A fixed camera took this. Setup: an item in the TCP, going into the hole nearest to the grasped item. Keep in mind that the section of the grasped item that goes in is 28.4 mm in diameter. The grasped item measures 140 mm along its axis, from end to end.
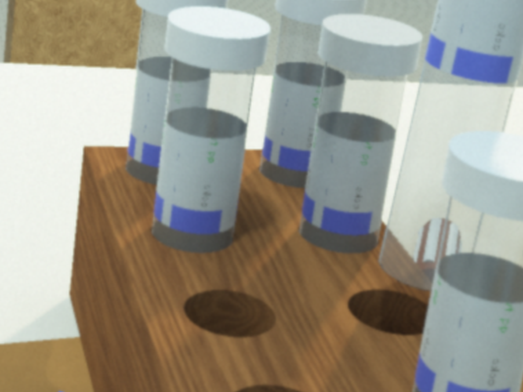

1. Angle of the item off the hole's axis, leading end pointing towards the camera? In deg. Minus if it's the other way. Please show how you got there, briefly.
Leading end at x=422, y=273
50 mm back along its center line: x=456, y=127
If it were straight, that would be at x=449, y=128
The difference has a component of 2.3 px further from the camera
At about 1.07 px/mm, that's 2.3 / 1.07 = 2.1 mm
Its top leans asin(2.1 / 50) = 2° that way, so its leading end points nearer to the camera
Answer: 2
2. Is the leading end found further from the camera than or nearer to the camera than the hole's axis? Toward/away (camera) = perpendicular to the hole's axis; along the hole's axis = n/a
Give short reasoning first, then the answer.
Leading end at x=422, y=273, hole at x=392, y=311
Gap along the axis ≈ 13.1 mm
Pushed straight in, it lands at x=415, y=309
Its miss has a component of 7.0 px further from the camera
Scale that way ≈ 1.45 px/mm
Offset = 7.0 / 1.45 = 4.8 mm
Answer: Further
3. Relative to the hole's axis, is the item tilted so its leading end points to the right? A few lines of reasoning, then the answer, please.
Leading end at x=422, y=273
50 mm back along its center line: x=456, y=127
If it were straight, that would be at x=449, y=128
The difference has a component of 7.3 px to the right
At about 3.31 px/mm, that's 7.3 / 3.31 = 2.2 mm
Its top leans asin(2.2 / 50) = 3° that way, so its leading end points to the left
Answer: No
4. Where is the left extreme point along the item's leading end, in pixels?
x=382, y=263
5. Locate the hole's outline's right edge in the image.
x=437, y=321
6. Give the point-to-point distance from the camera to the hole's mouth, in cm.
42.8 cm
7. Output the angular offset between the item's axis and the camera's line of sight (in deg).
67
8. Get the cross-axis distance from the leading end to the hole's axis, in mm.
8.4
